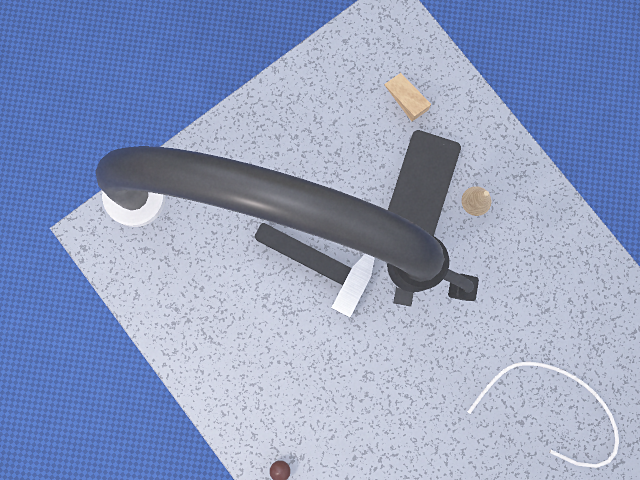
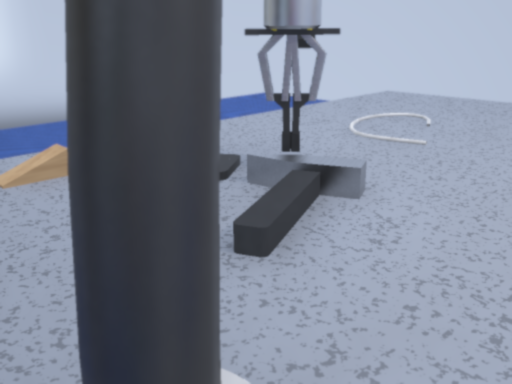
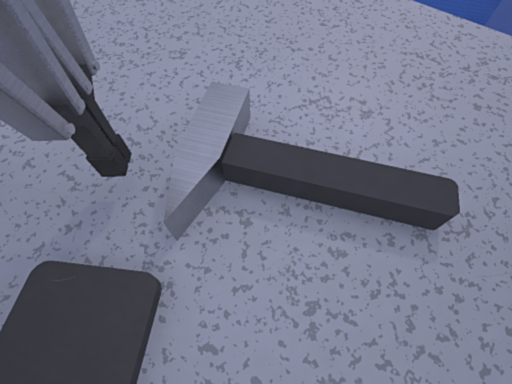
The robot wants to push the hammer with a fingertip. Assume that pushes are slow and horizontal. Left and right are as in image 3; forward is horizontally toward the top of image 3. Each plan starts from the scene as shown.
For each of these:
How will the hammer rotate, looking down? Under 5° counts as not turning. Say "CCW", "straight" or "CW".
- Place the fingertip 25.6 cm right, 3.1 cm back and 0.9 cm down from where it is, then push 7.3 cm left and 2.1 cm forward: straight
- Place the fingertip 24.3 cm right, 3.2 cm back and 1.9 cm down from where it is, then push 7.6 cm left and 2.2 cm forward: straight
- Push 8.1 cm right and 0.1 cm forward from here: CCW
